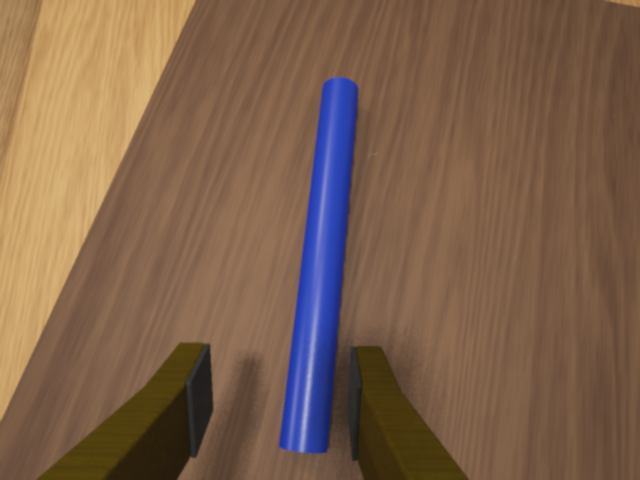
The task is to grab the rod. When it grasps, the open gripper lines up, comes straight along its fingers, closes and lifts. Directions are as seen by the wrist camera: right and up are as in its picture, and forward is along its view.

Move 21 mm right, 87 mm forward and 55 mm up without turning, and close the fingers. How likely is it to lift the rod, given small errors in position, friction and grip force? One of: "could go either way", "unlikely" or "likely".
likely
